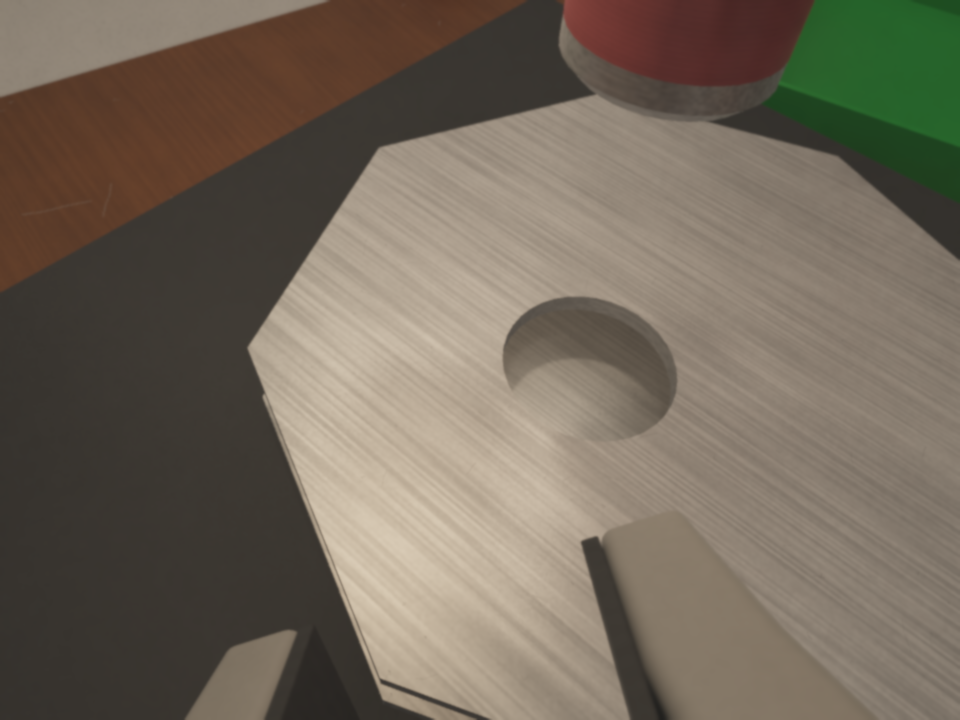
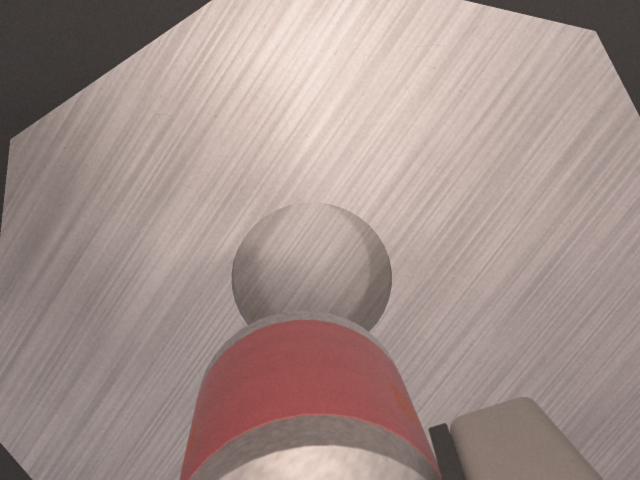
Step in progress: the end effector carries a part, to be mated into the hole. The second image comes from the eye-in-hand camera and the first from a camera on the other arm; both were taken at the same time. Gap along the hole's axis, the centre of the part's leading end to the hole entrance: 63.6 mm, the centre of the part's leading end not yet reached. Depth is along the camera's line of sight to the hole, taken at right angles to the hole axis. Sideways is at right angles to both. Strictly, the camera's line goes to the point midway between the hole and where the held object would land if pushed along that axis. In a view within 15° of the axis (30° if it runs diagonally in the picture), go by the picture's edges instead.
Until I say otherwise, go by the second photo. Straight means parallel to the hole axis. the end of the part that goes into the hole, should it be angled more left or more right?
right
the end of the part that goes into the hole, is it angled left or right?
left
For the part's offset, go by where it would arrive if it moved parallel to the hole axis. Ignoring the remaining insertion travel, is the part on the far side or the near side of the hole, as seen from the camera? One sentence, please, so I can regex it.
It is on the near side.
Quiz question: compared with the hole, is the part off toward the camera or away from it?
Toward it
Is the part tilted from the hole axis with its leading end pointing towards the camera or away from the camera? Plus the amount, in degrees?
away, 1 degree
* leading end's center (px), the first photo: x=663, y=69
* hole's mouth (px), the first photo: x=590, y=363
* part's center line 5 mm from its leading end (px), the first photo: x=675, y=28
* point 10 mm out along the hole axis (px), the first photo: x=601, y=332
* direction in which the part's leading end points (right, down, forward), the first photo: [-0.07, 0.62, 0.78]
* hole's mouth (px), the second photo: x=311, y=280
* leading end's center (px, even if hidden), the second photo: x=301, y=401
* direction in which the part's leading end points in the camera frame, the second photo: [-0.08, -0.24, 0.97]
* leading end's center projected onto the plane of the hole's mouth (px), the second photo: x=304, y=259
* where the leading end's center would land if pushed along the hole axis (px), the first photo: x=565, y=366
